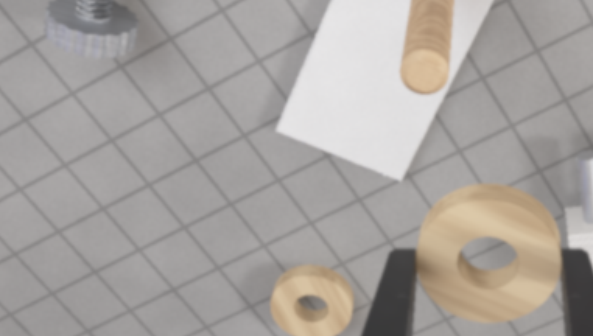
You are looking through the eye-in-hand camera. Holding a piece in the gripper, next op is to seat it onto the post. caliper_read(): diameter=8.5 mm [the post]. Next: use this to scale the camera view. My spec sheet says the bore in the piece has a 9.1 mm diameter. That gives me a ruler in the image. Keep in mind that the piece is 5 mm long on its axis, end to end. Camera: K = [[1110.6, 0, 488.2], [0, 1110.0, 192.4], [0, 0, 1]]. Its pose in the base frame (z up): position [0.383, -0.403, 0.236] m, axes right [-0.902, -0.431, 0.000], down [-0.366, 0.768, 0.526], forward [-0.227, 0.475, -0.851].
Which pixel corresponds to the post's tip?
(424, 76)

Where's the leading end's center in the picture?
(489, 244)

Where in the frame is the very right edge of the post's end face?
(441, 76)

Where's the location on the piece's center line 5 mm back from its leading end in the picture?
(488, 262)

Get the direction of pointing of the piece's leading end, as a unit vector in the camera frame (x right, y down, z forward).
[0.04, -0.48, 0.87]

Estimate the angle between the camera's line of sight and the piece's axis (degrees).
32°

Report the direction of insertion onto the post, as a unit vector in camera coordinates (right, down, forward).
[0.00, -0.53, 0.85]

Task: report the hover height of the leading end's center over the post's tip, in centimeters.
3.37 cm

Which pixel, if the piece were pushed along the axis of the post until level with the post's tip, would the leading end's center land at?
(489, 136)

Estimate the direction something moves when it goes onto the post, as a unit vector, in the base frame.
[0.00, 0.00, -1.00]

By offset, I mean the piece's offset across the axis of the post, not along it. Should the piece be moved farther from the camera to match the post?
No

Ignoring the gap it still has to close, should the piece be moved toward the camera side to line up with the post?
Yes

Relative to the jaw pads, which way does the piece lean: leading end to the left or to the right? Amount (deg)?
right, 2°

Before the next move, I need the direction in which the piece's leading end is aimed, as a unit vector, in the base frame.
[-0.05, 0.03, -1.00]

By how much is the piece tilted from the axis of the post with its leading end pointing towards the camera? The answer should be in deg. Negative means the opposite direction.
-3

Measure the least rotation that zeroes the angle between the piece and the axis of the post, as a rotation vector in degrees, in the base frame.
[-2, -3, 0]
